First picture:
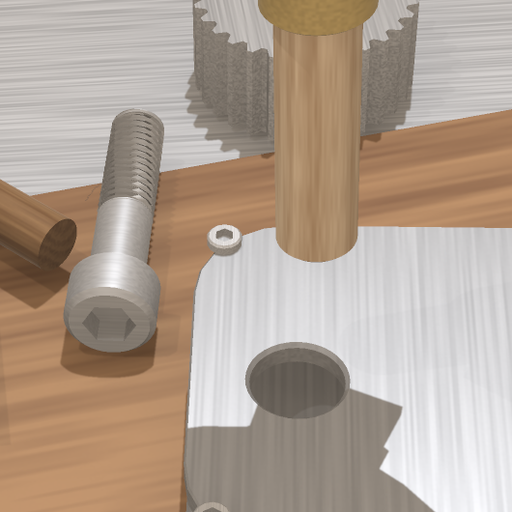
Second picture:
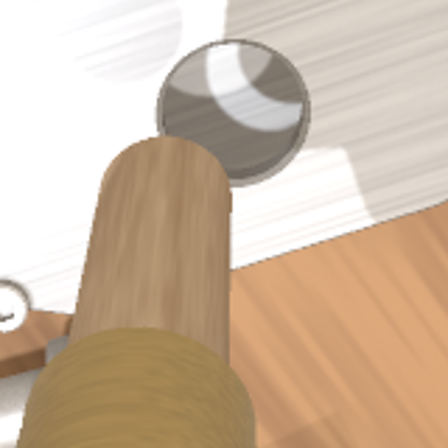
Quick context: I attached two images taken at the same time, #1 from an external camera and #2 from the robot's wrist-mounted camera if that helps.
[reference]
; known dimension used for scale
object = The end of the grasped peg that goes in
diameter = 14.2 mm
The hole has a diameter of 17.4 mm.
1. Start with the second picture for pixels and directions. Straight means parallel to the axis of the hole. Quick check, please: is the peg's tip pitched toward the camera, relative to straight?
Yes

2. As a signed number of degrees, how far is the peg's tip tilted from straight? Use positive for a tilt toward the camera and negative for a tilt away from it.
+2°

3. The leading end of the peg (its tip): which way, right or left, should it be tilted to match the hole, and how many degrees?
Left, 2°

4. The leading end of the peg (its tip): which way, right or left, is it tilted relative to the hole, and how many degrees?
Right, 2°

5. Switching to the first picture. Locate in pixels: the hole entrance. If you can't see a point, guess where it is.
[297, 379]

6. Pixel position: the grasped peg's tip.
[316, 239]

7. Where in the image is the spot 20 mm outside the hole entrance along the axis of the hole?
[300, 302]

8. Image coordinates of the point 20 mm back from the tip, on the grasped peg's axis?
[317, 149]

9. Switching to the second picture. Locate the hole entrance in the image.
[233, 114]

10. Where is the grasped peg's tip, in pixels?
[165, 194]

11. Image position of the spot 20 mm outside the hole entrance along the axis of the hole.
[238, 169]

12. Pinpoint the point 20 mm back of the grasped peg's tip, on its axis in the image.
[157, 274]

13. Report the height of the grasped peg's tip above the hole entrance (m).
0.0280

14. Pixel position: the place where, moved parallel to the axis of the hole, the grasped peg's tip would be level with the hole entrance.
[167, 114]

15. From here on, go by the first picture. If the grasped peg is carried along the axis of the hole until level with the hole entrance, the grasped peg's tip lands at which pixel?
[312, 349]

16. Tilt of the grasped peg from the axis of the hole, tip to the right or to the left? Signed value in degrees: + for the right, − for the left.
+1
